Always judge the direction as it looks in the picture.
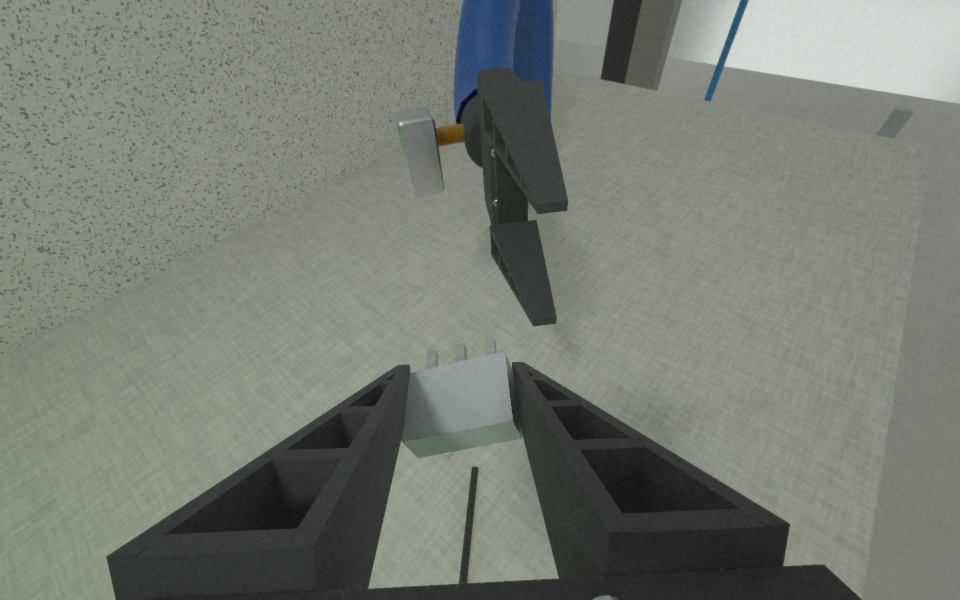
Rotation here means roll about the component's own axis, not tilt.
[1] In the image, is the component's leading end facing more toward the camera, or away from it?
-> Away

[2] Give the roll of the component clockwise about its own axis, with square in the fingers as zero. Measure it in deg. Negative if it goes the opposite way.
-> -19

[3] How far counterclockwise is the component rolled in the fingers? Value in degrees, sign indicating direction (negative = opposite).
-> 19
